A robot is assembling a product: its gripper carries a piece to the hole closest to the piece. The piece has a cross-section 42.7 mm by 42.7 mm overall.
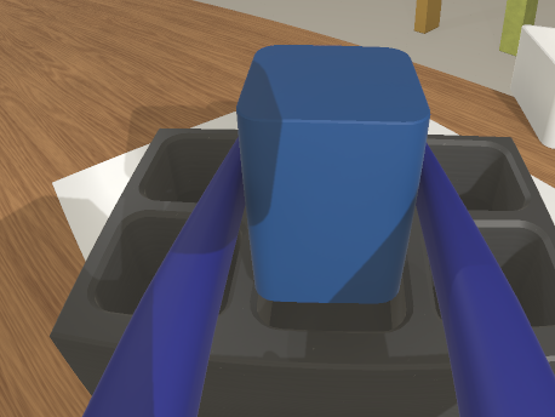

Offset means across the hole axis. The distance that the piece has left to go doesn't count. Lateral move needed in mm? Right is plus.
2 mm
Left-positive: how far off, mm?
2 mm
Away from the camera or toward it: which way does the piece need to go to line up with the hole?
away
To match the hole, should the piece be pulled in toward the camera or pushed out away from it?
Pushed out
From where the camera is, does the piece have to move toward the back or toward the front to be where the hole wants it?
back
